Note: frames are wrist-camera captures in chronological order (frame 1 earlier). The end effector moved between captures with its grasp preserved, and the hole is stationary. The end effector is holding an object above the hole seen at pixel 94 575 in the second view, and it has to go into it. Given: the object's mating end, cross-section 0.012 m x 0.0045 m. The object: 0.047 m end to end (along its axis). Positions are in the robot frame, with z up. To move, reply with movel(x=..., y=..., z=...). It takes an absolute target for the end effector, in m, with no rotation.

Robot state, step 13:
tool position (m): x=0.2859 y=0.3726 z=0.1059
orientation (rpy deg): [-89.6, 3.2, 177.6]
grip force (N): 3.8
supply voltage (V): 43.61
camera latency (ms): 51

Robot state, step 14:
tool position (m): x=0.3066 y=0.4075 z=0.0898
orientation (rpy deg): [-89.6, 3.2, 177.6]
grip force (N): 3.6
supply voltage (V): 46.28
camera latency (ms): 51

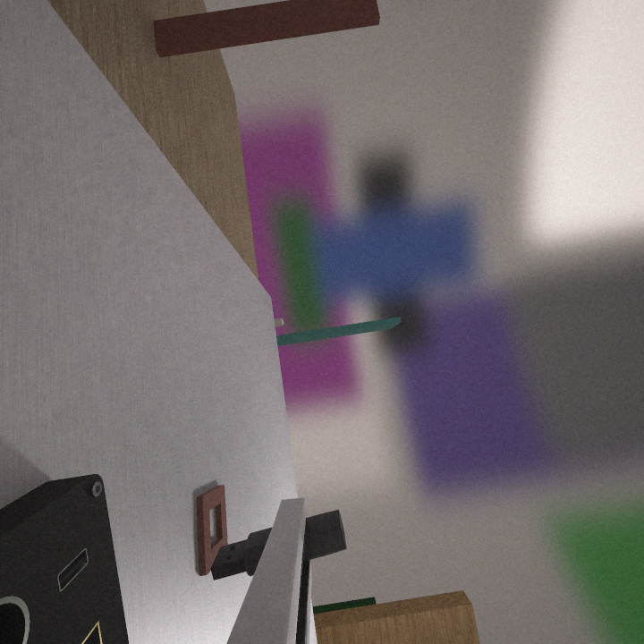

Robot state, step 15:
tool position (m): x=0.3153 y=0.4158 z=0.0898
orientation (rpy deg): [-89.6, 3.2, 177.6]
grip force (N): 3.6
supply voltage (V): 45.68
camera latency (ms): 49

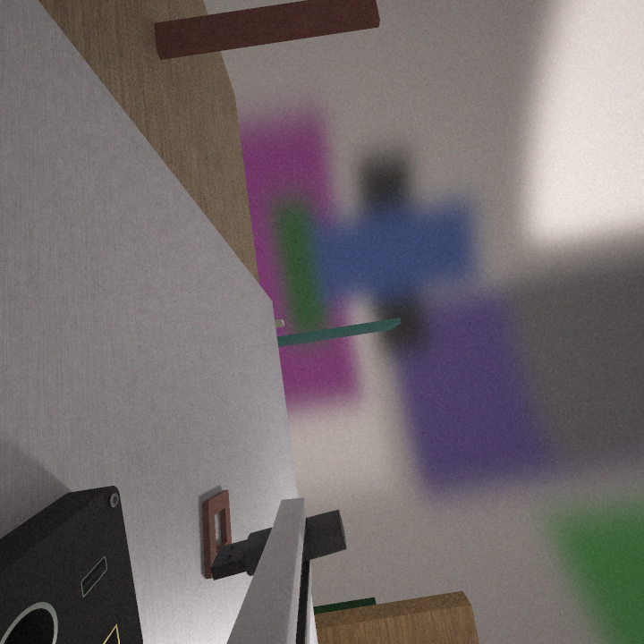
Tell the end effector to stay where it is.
movel(x=0.3153, y=0.4158, z=0.0898)
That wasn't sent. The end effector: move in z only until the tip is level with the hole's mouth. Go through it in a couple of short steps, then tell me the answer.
Now at x=0.3153 y=0.4158 z=0.0898
Move by x=0.0000 y=0.0000 z=-0.0430
x: 0.3153 + 0.0000 = 0.3153
y: 0.4158 + 0.0000 = 0.4158
z: 0.0898 - 0.0430 = 0.0468
Answer: movel(x=0.3153, y=0.4158, z=0.0468)
